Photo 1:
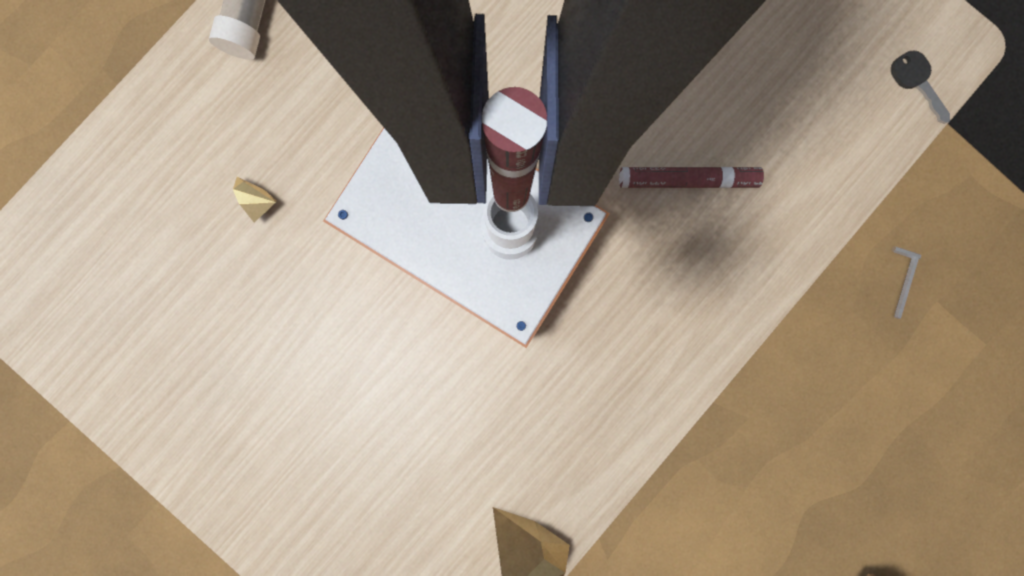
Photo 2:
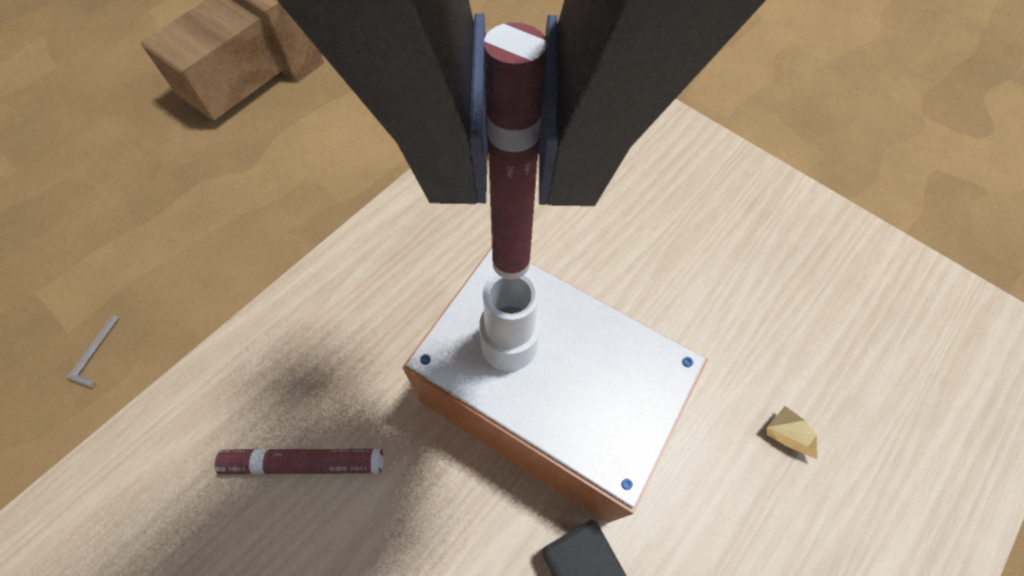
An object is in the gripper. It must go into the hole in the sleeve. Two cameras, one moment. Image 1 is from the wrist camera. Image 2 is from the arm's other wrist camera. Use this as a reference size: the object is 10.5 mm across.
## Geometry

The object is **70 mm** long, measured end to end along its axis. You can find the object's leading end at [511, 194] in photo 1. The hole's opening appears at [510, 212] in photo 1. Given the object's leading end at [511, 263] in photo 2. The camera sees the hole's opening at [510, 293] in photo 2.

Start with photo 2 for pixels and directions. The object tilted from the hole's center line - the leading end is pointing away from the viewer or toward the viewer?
toward
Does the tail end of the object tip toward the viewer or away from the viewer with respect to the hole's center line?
away
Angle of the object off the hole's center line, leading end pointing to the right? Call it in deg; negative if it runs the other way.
0.2
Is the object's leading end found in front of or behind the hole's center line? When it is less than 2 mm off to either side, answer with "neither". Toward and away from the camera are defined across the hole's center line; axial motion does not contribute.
neither
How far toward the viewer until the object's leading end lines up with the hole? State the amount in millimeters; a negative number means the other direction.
-1.2
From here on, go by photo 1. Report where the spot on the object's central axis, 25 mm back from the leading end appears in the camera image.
[512, 176]
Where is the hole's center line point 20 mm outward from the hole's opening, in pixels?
[510, 199]
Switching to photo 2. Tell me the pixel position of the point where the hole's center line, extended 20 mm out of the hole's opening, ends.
[511, 262]
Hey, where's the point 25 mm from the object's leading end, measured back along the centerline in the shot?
[512, 207]
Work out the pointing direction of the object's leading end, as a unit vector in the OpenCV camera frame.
[-0.01, 0.49, 0.87]
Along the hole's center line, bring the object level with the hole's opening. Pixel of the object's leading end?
[510, 296]
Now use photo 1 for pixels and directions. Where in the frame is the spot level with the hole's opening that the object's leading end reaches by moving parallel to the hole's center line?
[511, 208]
